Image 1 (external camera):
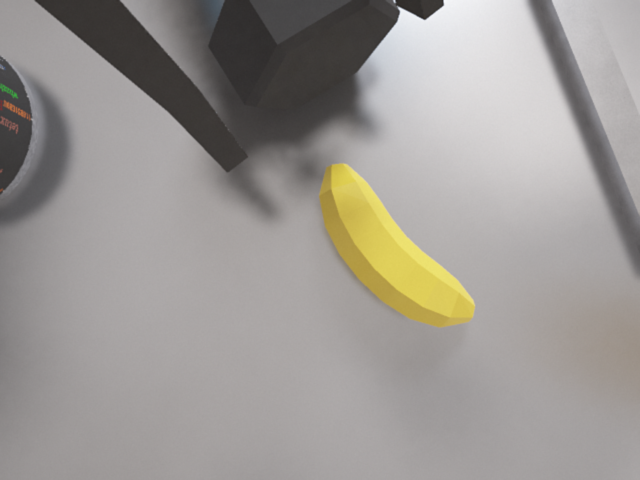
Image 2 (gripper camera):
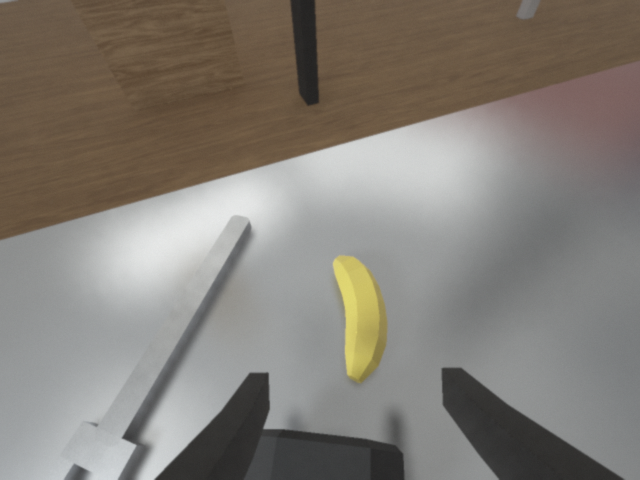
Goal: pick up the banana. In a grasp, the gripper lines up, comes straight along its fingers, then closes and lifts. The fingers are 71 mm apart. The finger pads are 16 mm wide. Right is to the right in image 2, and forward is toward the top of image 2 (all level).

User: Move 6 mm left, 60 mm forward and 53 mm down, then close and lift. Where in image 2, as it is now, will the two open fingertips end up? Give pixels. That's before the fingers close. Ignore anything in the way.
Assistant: [283, 306] and [388, 303]

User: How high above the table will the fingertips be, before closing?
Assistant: 13 mm

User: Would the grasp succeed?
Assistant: Yes.
